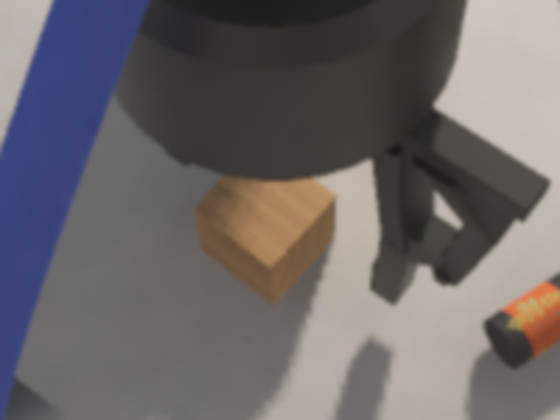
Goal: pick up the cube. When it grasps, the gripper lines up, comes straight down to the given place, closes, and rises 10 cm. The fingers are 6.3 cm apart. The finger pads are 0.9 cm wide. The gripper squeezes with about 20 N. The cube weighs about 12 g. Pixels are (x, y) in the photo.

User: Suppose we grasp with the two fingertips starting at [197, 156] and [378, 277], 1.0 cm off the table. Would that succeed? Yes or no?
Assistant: Yes
